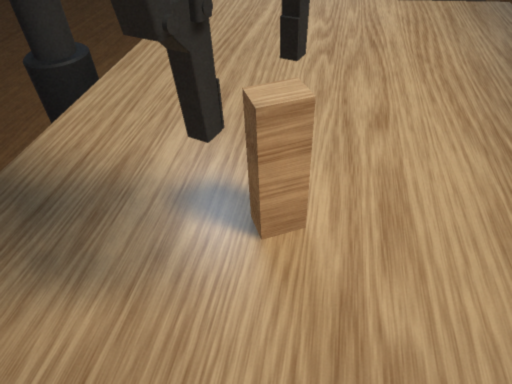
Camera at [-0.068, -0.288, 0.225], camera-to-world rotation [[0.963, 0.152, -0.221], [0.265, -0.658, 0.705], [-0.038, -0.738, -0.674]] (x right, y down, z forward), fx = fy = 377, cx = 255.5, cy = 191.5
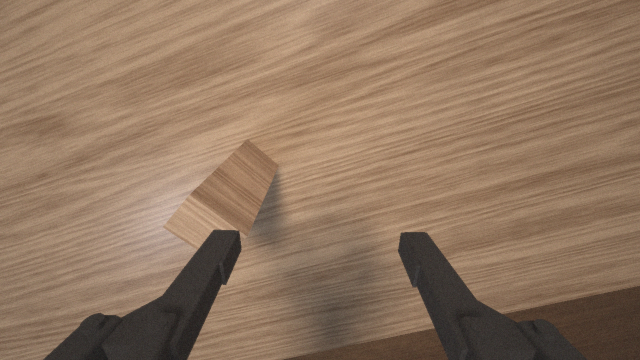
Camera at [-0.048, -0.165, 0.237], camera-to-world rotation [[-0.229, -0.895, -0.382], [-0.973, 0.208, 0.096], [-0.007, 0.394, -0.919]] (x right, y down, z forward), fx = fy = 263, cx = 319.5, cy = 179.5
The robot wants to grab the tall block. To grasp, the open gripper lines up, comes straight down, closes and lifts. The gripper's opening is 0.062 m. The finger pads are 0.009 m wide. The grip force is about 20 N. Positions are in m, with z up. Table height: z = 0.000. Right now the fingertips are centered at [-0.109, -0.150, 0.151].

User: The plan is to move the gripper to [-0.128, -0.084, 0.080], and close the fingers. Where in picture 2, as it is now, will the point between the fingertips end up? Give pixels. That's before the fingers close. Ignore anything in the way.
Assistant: [233, 217]

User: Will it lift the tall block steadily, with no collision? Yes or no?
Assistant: No

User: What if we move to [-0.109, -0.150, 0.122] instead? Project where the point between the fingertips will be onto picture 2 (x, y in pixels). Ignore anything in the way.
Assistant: [320, 205]

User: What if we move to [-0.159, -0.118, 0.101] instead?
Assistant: [289, 264]
